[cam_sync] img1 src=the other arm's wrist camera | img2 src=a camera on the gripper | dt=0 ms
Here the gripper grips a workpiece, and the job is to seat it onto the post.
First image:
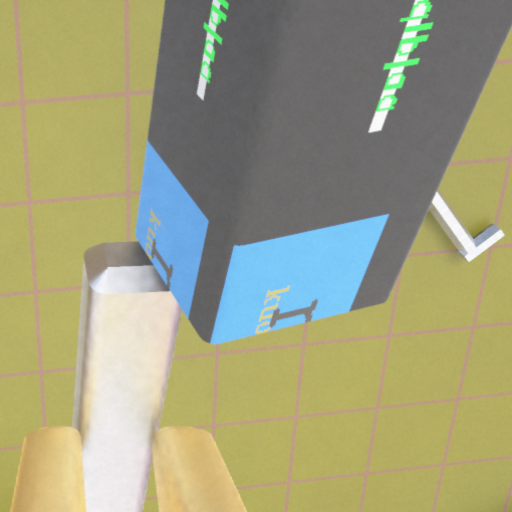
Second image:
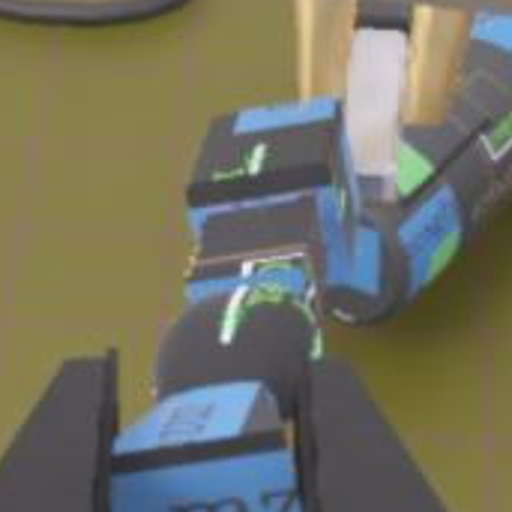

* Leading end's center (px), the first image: (255,267)
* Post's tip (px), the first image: (136,253)
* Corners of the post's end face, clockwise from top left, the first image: (102,242), (164,240), (171,264), (108,267)
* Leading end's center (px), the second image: (284,161)
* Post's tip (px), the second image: (361,186)
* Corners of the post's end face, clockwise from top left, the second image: (340,172), (384,175), (383,200), (339,197)
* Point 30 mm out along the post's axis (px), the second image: (346,306)
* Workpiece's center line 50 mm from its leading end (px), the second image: (234,375)
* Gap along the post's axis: 0.2 mm
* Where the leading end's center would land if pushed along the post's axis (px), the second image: (285,160)
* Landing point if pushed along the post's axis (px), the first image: (254,269)
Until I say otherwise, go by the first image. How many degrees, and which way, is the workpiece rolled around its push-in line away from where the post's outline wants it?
14° counterclockwise.
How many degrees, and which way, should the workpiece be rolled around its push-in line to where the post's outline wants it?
14° clockwise.
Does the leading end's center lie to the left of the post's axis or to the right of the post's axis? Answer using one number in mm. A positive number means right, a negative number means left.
6.9
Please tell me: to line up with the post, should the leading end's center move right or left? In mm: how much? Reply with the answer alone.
Left, 6.9 mm
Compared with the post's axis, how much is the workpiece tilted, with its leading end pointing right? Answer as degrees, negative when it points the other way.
0
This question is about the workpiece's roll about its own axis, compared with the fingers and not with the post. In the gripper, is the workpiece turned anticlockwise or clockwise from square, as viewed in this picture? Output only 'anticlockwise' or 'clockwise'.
anticlockwise
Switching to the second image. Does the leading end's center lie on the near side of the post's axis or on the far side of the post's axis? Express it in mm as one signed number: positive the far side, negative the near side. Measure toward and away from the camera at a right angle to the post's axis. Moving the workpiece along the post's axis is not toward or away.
-1.0
